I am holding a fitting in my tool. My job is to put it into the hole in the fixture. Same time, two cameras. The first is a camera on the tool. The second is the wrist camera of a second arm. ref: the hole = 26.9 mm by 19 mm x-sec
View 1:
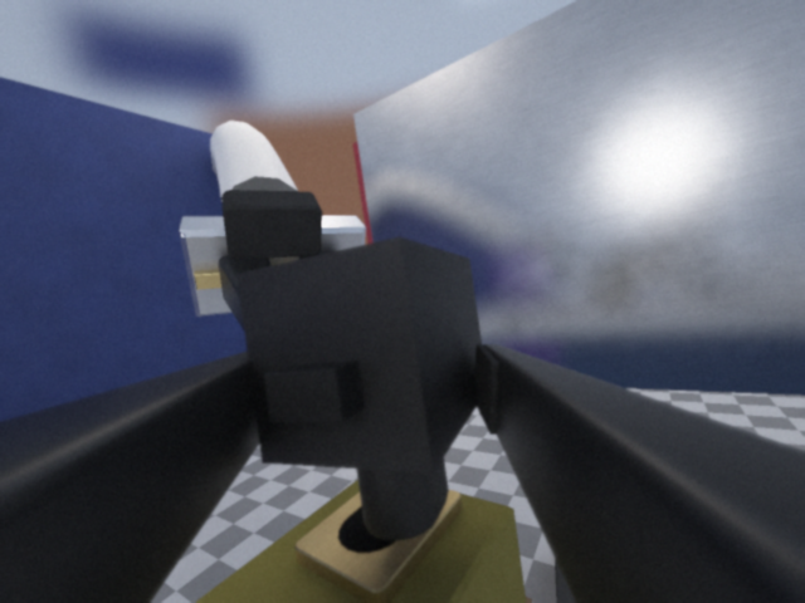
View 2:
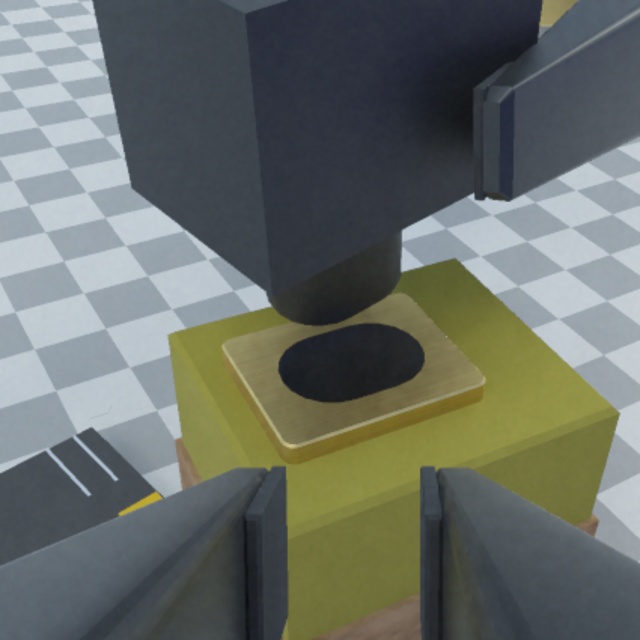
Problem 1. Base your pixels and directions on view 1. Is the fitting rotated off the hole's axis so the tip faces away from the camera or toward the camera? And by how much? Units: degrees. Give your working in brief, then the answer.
If it were straight, the fitting would be seen about 57° from end-on
It's seen about 61° from end-on
Its top leans 61 - 57 = 4° away from the camera, so its tip points toward the camera
Final answer: toward, 4°
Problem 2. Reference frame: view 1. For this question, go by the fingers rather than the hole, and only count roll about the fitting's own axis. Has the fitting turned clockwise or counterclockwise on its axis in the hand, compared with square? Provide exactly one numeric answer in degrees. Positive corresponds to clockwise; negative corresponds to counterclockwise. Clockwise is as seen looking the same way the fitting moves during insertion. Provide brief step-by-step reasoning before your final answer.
Across its tip, its midline runs from (378, 504) to (441, 511)
Square in the fingers, that would run from (374, 512) to (443, 502)
So it's rolled about 23° clockwise
Final answer: +23
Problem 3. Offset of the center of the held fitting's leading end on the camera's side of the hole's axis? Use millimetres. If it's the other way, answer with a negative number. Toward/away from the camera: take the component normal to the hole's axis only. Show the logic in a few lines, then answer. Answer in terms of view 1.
View 1: tip at (408, 507), hole at (382, 517)
View 2: tip at (334, 285), hole at (352, 360)
Let g be the gap along the axis, d the offset away from view 1's camera, and s the offset to the right in view 1
s ≈ 7.2 mm
In view 1 it looks 0.7 mm out along the axis: 0.83 g + 0.55 d - 0.02 s = 0.7
In view 2 it looks 13.6 mm out along the axis: 0.77 g - 0.6 d + 0.2 s = 13.6
Solving: g = 7.8 mm, d = -10.2 mm
Final answer: +10.2
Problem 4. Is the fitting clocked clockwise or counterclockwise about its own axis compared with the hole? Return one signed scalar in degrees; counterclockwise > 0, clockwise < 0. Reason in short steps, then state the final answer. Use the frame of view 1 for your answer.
Across its tip, its midline runs from (378, 504) to (441, 511)
Matched to the hole, that would run from (382, 500) to (438, 516)
So it's rolled about 14° counterclockwise
Final answer: +14
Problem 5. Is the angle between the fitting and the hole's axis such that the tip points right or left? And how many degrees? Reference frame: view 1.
left, 1°
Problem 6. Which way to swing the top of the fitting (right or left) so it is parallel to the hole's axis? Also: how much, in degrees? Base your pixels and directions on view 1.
left, 1°
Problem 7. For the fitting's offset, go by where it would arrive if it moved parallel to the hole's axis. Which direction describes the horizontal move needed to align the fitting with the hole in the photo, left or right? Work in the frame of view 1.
Left
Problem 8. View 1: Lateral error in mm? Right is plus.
7.2 mm
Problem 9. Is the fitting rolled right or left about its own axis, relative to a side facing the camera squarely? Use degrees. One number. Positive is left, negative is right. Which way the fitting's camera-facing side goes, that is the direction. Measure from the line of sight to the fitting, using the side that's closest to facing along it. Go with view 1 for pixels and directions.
+27
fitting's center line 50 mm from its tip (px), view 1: (381, 311)
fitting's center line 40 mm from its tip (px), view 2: (327, 77)
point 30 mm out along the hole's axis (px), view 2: (356, 212)
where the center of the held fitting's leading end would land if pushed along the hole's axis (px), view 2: (334, 319)
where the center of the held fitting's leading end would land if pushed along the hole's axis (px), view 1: (413, 536)
